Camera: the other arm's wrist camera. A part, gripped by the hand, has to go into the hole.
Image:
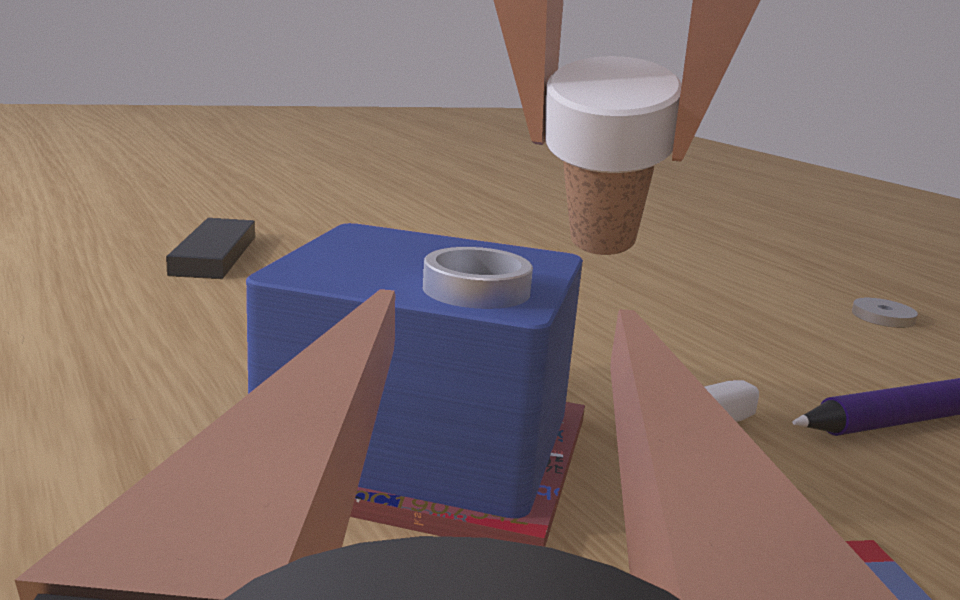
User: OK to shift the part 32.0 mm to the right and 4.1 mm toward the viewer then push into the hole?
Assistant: Not yet. That move goes the wrong way. Tilt the part's top 4° to the right and 20° away from the viewer, pivoting on its tip. Move the part 32.0 mm to the left and 4.1 mm toward the viewer. Then guide it straight in.
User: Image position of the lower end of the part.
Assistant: (603, 236)
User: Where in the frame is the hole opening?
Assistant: (478, 261)
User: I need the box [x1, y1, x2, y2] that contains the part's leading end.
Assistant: [570, 218, 636, 254]
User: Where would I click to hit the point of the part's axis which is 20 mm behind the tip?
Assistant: (608, 169)
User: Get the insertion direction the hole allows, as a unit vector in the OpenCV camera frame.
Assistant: [-0.07, 0.94, 0.33]
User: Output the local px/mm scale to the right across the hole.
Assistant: 3.8
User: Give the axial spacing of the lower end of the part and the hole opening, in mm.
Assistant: 9.2
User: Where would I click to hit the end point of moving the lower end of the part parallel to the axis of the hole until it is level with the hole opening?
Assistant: (599, 269)
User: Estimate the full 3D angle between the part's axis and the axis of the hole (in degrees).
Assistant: 20
